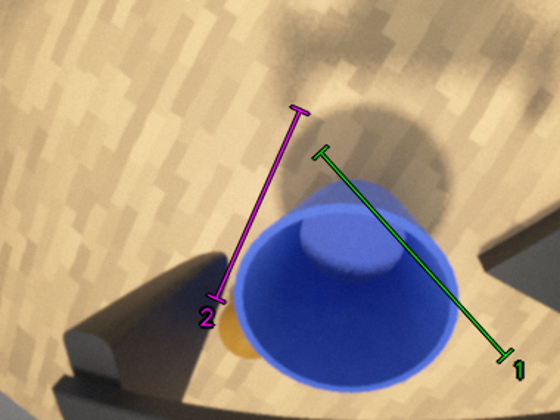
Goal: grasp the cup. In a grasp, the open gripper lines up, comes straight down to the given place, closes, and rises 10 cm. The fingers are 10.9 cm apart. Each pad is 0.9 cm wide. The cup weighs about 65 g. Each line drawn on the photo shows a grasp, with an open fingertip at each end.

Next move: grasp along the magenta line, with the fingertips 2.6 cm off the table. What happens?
It slips out as the fingers close.
